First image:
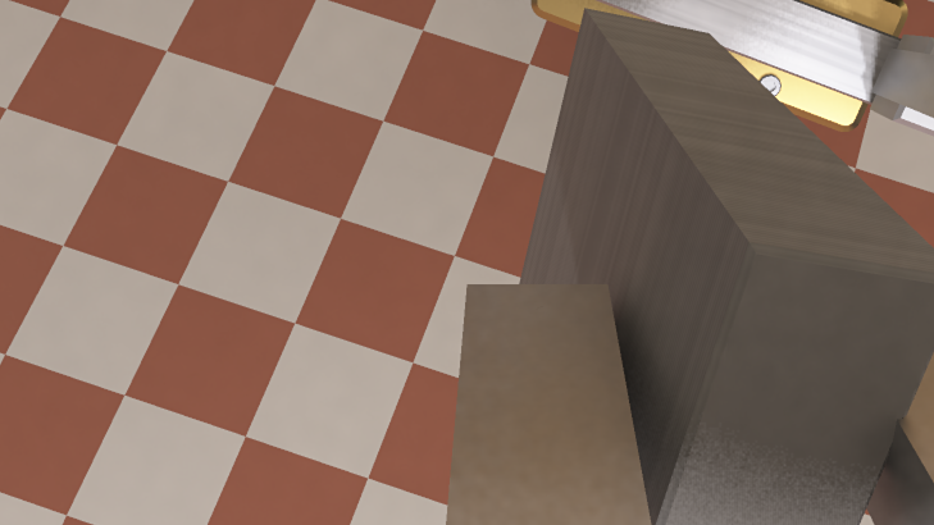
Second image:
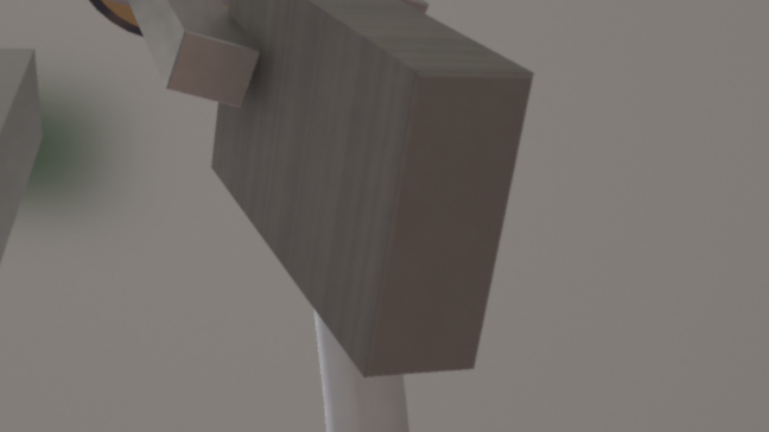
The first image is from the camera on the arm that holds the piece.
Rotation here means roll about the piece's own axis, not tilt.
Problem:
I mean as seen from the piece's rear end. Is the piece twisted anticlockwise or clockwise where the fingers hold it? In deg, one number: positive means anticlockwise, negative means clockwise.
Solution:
-12
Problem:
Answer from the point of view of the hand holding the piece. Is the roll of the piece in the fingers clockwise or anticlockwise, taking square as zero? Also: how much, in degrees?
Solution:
12 degrees clockwise
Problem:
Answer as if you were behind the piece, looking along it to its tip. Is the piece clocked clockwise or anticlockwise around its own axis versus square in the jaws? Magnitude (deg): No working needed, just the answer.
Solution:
12 degrees clockwise
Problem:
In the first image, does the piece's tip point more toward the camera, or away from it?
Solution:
Away
